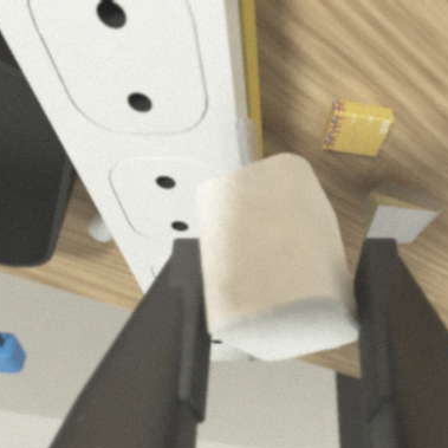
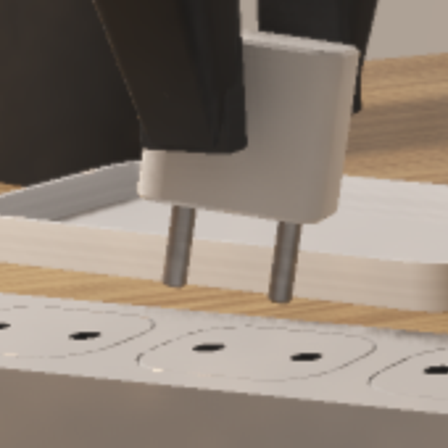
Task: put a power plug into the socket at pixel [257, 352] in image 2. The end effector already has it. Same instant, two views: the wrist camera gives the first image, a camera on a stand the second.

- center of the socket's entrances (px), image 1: [173, 205]
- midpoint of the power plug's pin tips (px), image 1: [261, 148]
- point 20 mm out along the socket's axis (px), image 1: [163, 265]
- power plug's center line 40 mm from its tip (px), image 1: [287, 305]
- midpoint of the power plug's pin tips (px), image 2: [226, 294]
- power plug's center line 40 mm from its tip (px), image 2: [256, 72]
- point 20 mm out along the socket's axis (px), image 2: [251, 235]
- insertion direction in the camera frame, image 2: [0.01, 0.98, 0.17]
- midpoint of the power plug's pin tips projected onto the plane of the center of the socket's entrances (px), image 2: [227, 305]
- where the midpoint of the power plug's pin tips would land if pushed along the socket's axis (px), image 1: [261, 142]

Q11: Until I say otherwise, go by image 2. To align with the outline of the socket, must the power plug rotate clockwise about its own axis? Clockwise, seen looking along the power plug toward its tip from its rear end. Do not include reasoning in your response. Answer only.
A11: yes

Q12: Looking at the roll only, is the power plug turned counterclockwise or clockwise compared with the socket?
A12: counterclockwise

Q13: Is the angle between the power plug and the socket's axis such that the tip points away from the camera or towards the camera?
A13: towards

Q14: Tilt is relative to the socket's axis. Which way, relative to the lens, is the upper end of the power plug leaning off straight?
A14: Away from the lens

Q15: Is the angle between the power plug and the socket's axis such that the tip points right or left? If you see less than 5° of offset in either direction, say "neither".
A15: left

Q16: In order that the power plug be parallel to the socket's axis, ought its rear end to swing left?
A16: yes

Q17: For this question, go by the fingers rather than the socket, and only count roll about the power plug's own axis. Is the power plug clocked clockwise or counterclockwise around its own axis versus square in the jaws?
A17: counterclockwise

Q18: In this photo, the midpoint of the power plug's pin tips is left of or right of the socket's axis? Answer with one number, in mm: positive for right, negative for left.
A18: -4.7

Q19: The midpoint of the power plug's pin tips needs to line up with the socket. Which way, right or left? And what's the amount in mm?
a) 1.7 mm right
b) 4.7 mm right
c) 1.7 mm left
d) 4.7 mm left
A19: b

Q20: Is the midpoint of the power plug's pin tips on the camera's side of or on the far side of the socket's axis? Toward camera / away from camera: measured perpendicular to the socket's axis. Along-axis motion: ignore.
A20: far side
